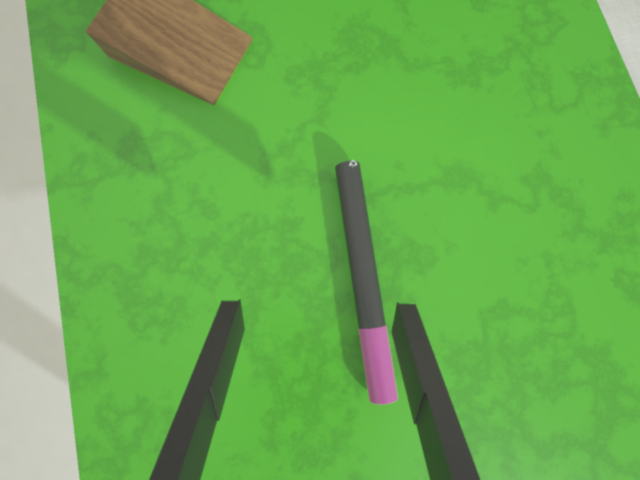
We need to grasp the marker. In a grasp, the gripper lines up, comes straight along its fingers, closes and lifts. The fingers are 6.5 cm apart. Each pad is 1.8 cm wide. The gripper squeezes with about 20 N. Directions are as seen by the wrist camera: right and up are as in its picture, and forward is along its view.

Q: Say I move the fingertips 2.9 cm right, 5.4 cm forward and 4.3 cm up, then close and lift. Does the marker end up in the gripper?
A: Yes.
